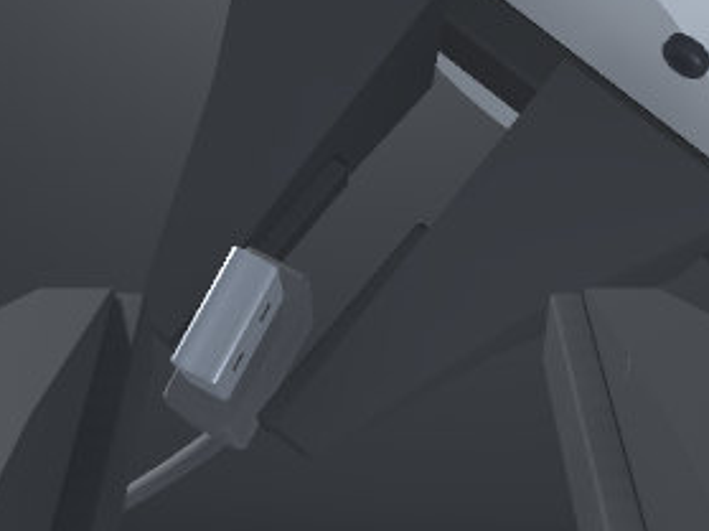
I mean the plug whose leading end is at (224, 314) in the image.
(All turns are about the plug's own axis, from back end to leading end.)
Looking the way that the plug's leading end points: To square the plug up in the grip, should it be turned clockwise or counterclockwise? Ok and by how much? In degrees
counterclockwise, 12°
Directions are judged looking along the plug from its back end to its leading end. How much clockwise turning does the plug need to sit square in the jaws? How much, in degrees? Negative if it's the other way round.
-12
